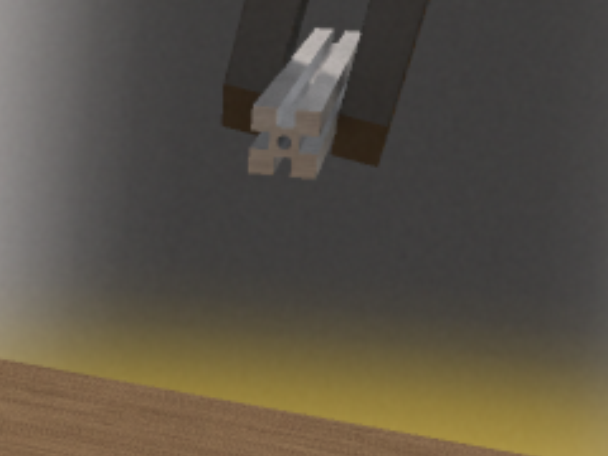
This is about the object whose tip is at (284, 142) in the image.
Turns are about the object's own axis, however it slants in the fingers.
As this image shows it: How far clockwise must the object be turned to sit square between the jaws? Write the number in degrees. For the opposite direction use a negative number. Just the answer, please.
10
